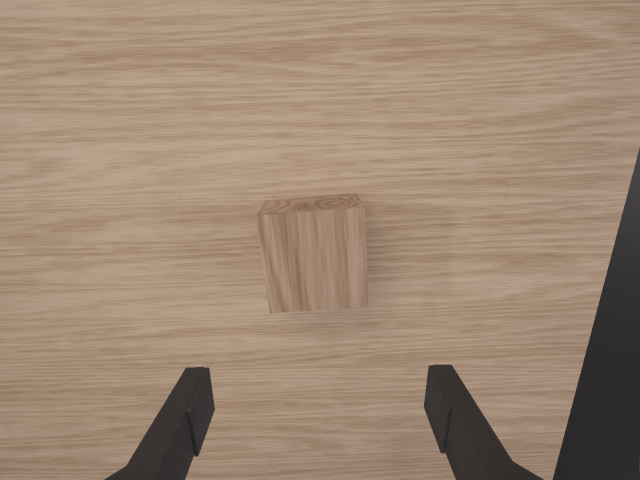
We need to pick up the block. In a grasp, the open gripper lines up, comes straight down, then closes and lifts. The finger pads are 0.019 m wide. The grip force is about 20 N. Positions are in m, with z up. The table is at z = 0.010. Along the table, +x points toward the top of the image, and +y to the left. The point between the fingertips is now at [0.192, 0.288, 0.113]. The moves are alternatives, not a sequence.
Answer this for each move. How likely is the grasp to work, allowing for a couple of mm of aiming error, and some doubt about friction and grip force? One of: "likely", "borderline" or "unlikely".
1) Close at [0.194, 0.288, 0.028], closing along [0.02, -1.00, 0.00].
likely
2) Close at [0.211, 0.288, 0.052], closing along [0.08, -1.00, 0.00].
unlikely
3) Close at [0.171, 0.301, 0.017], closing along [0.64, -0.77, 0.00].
unlikely
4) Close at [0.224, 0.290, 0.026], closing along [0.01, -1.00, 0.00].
likely
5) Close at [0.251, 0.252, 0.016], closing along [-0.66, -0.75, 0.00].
unlikely
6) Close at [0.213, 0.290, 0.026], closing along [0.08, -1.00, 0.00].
likely
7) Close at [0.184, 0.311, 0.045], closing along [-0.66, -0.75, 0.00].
unlikely
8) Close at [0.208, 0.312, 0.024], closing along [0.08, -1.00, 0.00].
unlikely
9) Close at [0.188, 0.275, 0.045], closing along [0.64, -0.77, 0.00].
unlikely
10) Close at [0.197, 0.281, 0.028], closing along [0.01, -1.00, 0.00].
likely
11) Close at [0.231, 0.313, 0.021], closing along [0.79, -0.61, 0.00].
unlikely
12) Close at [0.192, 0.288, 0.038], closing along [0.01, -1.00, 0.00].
likely
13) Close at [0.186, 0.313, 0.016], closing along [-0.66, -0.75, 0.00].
unlikely
